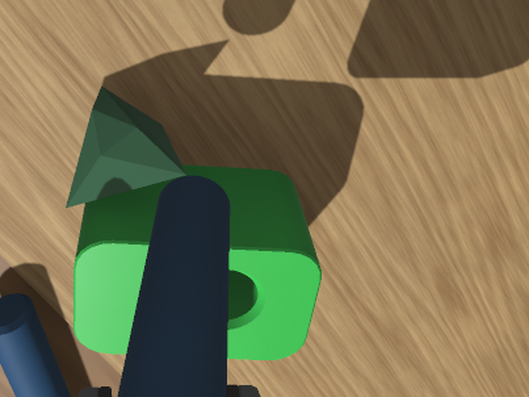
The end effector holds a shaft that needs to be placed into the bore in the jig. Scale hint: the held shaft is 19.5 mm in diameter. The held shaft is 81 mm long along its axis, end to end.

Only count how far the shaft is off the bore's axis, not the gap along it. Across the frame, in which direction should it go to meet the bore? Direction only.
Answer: right
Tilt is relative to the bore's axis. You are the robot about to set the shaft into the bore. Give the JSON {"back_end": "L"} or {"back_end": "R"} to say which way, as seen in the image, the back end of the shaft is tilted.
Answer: {"back_end": "L"}
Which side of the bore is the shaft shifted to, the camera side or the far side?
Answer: The camera side, 40.6 mm.
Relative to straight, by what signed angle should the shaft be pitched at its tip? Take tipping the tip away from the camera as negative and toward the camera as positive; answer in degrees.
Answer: +5.3°
